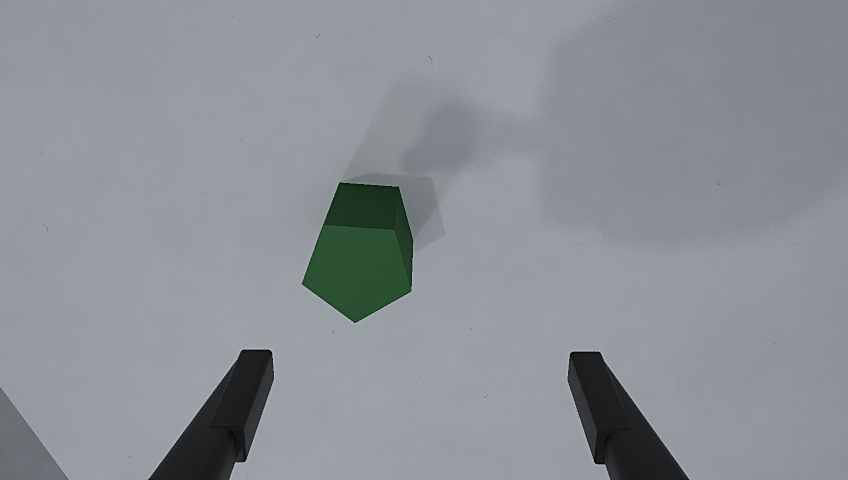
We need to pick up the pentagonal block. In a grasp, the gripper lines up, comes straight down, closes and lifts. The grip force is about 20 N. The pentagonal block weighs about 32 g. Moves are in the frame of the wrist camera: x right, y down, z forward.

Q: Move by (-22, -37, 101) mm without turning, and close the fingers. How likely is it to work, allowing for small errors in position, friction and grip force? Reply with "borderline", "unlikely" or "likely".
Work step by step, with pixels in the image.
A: Open fingertips: (268, 210) and (450, 211)
Their height above the table: 15 mm
Way in: clear.
The fingers overlap it by 30 mm from their tips.
Width at the pads: 26 mm
Once gripped, the pads press on it about 20° from head-on.
Weight: about 32 g
Center of mass: (362, 245), 10 mm horizontally from the middle of where it's gripped
The pads can hold that.
Answer: likely
